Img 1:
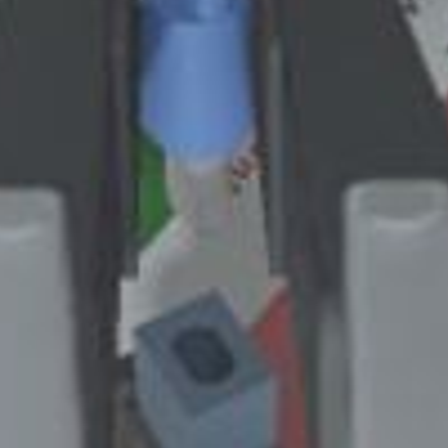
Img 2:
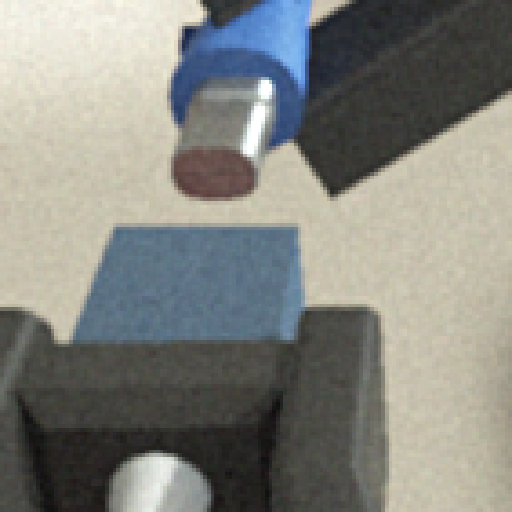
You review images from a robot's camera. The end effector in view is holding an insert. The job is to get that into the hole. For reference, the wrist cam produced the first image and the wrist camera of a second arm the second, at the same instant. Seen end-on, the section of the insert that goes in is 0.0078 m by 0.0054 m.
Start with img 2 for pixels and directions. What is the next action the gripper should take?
Shift the insert 0.0025 m right and 0.0026 m towards the camera. Then push it straight in.
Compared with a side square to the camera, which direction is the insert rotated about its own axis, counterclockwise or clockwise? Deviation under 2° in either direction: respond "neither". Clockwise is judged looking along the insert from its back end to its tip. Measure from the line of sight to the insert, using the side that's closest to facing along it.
Clockwise
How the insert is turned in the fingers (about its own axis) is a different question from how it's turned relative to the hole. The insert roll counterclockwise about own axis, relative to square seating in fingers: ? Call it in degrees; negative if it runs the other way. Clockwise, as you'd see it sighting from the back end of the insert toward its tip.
28
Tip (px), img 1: (198, 204)
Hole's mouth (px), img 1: (203, 352)
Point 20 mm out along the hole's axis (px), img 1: (199, 239)
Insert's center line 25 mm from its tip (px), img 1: (193, 39)
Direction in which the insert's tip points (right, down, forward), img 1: [0.06, 0.80, 0.60]
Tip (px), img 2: (214, 174)
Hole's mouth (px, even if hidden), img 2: (214, 289)
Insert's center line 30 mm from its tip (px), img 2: (254, 36)
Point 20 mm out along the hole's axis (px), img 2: (246, 164)
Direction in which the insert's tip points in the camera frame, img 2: [0.02, 0.56, -0.83]
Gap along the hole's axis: 0.0213 m
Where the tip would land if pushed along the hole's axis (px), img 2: (174, 308)
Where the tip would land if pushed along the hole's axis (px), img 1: (202, 325)
